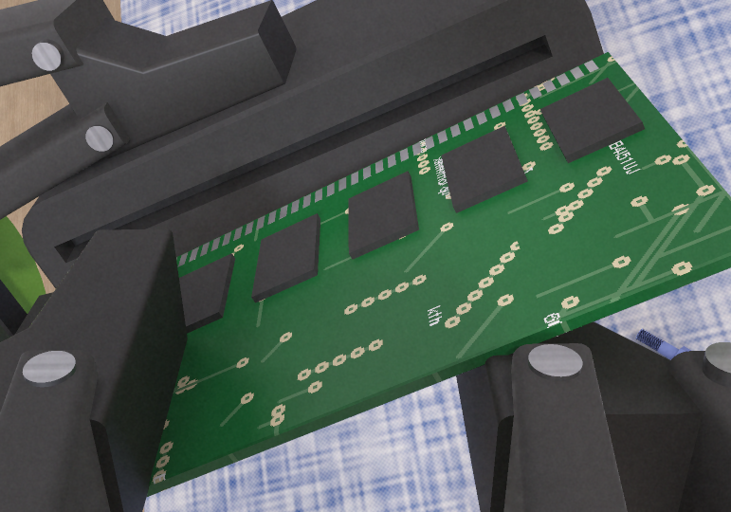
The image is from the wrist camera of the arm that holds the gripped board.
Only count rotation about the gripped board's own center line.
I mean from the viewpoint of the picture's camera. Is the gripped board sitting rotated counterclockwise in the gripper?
Yes
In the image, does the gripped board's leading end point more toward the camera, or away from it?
Away
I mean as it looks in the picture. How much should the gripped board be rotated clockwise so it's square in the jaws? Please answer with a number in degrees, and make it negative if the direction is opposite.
26
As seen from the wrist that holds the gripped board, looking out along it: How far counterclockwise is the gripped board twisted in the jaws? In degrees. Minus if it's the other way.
26
